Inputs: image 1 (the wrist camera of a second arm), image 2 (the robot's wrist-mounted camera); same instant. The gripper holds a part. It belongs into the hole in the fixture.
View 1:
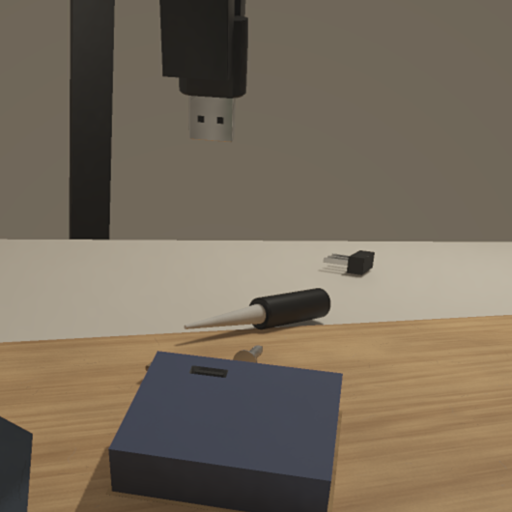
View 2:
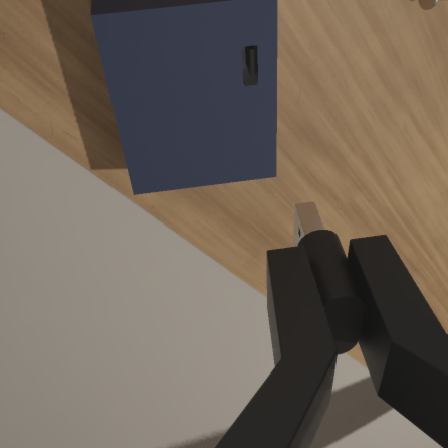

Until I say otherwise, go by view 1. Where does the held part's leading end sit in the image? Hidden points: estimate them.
(211, 138)
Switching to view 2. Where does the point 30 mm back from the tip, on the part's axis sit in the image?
(338, 325)
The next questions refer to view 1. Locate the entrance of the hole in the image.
(208, 371)
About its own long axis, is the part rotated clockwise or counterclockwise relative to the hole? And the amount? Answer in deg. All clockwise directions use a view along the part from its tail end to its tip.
0.0°
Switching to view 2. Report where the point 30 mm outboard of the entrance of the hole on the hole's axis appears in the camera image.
(266, 115)
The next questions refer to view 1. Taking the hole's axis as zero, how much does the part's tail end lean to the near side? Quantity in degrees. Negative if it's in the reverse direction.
0.0
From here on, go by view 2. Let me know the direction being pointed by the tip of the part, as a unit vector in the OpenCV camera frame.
[-0.14, -0.74, 0.65]
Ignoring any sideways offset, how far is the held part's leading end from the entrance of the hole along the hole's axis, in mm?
77.0 mm
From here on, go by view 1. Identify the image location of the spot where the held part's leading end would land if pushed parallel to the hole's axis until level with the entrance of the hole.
(208, 371)
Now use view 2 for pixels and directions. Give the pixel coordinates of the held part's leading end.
(303, 223)
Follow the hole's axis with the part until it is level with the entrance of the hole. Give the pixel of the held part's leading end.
(250, 66)
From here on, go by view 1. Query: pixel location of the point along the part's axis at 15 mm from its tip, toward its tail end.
(212, 81)
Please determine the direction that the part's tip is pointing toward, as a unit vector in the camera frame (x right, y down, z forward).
[-0.02, 0.83, 0.55]
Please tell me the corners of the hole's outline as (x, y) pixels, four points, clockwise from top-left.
(192, 365), (228, 369), (225, 378), (188, 373)
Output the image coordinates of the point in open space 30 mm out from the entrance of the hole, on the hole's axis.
(209, 290)
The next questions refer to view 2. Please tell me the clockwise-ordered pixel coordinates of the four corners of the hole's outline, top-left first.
(241, 47), (257, 45), (258, 84), (243, 85)
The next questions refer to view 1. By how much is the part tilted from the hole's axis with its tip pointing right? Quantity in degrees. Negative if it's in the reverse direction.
0.0
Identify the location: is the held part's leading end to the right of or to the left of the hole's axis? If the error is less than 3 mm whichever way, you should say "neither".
neither
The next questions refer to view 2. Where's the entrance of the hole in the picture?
(250, 66)
